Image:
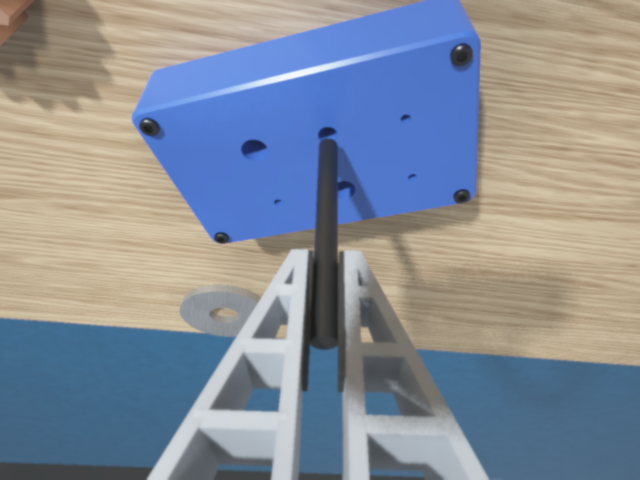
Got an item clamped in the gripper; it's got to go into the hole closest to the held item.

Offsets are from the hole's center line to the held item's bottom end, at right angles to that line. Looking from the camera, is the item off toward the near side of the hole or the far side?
Far side

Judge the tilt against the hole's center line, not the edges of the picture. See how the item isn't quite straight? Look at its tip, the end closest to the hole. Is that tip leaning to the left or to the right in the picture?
Right

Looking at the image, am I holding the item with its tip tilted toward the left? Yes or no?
No
